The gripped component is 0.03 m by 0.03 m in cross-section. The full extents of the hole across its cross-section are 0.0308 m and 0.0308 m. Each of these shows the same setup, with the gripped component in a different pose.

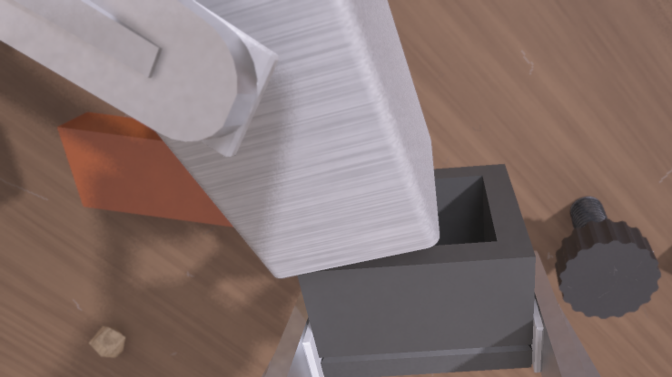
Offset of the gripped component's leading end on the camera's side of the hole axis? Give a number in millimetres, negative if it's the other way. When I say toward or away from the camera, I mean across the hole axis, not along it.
11
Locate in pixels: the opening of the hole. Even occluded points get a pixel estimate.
[417, 209]

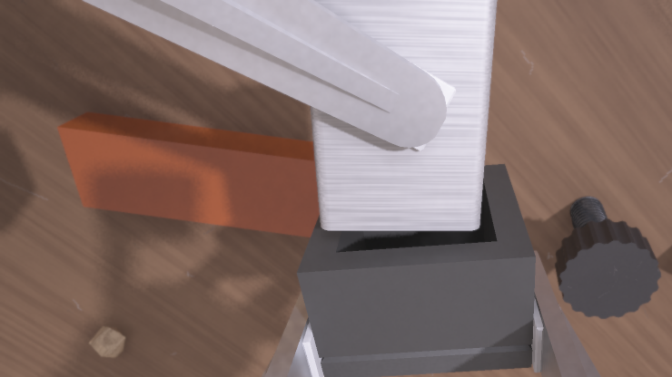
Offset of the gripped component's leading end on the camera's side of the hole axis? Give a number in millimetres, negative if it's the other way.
1
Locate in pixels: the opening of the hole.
[417, 209]
